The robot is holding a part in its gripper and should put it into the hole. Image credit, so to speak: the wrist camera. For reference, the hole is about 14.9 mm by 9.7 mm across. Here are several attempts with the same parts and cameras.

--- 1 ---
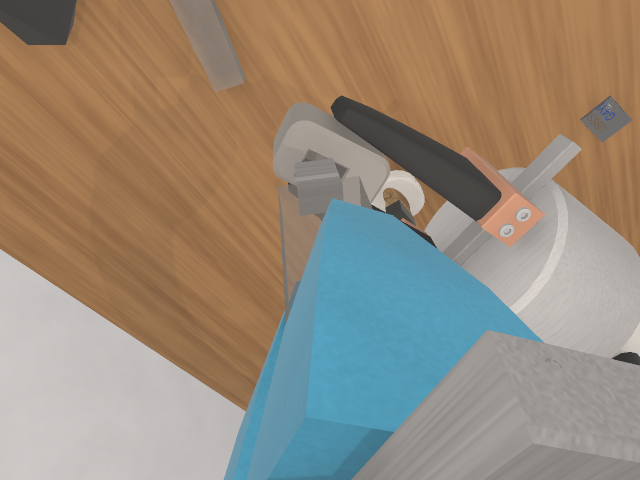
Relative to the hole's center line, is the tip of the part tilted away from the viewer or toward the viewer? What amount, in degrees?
2° away

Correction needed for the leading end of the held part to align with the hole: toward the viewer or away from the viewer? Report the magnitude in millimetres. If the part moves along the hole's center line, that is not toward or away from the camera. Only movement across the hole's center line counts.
1.7 mm away

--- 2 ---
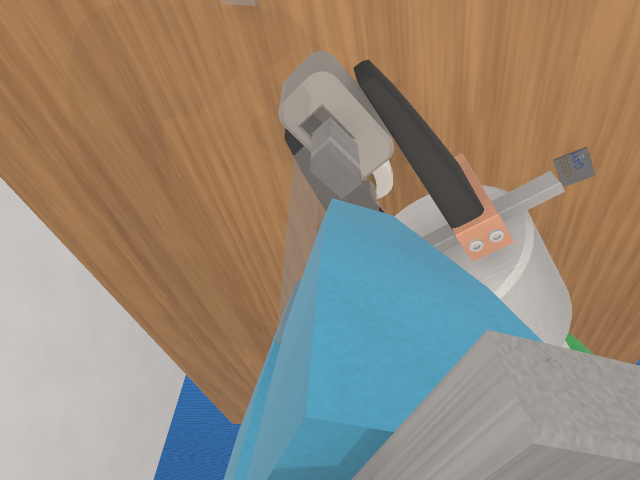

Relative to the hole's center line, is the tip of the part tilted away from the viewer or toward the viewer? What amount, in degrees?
1° toward

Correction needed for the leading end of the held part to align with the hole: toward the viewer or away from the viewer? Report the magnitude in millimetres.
1.0 mm toward
